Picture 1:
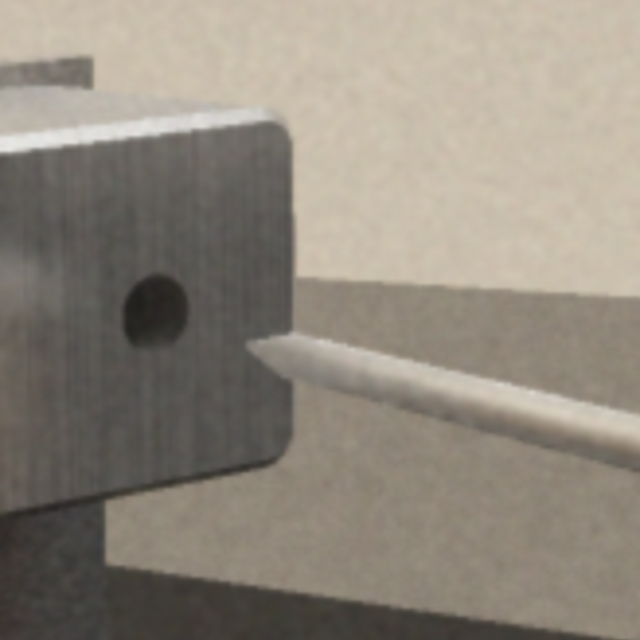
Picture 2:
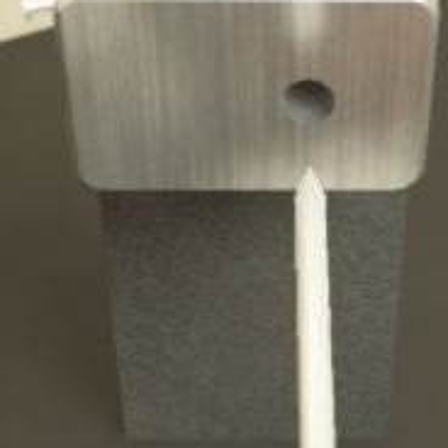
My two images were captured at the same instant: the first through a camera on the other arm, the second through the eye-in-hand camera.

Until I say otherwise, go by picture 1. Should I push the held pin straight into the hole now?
Yes. It's lined up and straight, so slide it straight in.
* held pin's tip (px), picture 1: (248, 345)
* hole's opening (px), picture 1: (155, 314)
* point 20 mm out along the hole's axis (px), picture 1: (357, 363)
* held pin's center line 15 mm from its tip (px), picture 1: (415, 387)
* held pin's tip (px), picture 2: (309, 168)
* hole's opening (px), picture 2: (308, 101)
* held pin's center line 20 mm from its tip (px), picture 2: (313, 318)
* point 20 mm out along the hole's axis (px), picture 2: (312, 235)
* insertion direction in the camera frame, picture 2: [0.00, -0.69, 0.73]
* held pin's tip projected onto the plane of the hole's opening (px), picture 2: (307, 105)
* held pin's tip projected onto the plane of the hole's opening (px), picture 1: (154, 321)
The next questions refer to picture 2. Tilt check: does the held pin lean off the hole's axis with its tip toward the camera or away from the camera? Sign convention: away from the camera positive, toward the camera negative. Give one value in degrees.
0
